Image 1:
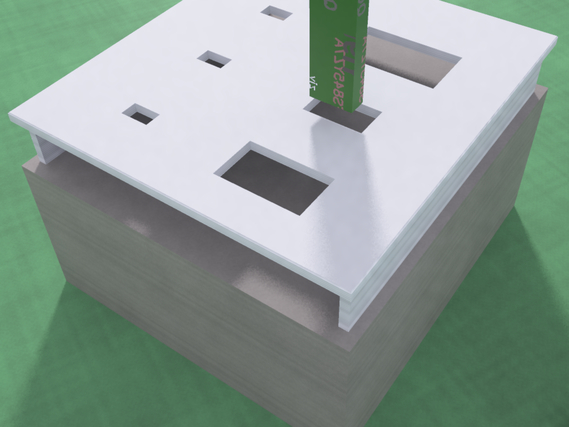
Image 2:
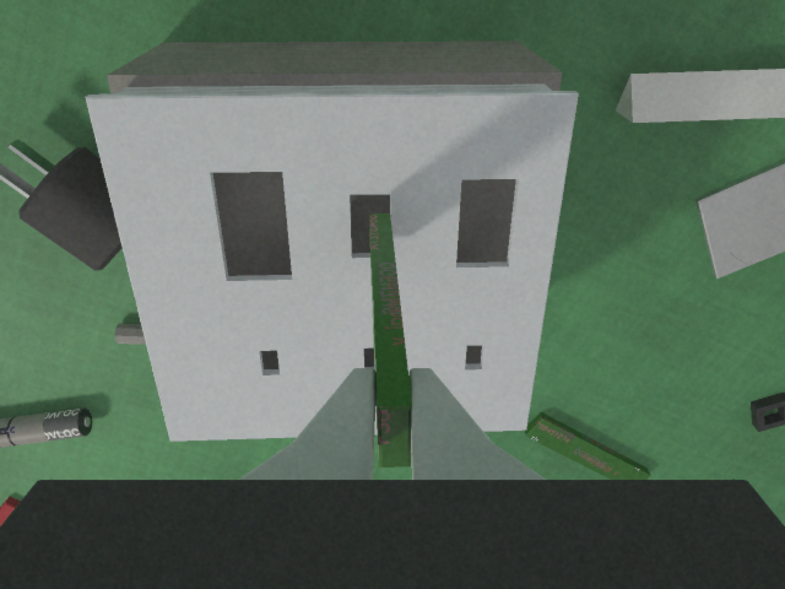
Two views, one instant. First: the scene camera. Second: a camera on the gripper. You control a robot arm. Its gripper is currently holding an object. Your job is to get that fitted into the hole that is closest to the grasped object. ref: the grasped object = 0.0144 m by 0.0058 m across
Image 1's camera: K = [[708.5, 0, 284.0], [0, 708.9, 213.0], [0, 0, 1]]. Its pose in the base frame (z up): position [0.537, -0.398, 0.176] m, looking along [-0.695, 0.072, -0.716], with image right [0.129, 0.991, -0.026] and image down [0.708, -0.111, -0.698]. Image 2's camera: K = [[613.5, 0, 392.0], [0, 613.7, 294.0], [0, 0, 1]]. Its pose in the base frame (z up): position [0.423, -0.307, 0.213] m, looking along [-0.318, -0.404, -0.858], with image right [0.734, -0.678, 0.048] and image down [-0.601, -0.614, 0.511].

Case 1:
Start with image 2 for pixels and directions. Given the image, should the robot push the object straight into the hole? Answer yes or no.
No. Shift the object 3 mm to the left. Then guide it straight in.
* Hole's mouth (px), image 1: [342, 110]
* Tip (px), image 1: [335, 101]
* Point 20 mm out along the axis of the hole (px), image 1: [344, 51]
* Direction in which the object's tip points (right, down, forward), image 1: [0.03, 0.70, 0.72]
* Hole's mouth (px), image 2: [370, 227]
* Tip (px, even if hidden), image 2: [380, 235]
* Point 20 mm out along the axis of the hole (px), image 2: [372, 258]
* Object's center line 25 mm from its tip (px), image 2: [383, 278]
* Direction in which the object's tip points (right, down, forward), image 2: [-0.05, -0.51, 0.86]
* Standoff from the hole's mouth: 5 mm
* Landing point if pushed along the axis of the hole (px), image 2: [379, 229]
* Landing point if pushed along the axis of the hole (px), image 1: [335, 114]
